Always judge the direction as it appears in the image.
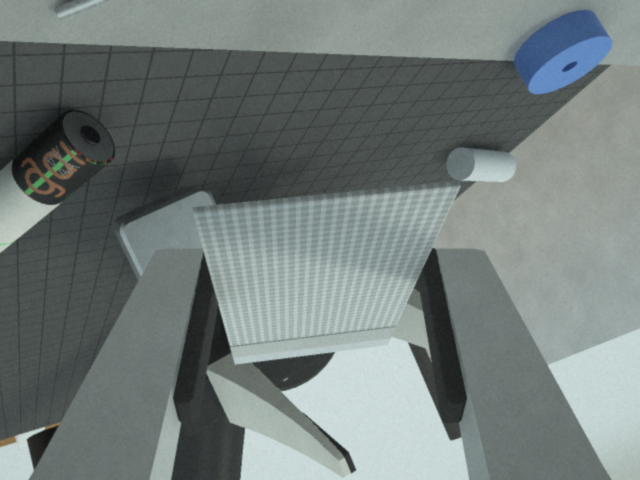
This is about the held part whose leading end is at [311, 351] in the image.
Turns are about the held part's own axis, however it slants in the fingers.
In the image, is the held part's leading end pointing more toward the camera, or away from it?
away
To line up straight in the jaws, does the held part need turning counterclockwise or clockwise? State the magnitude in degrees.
clockwise, 8°
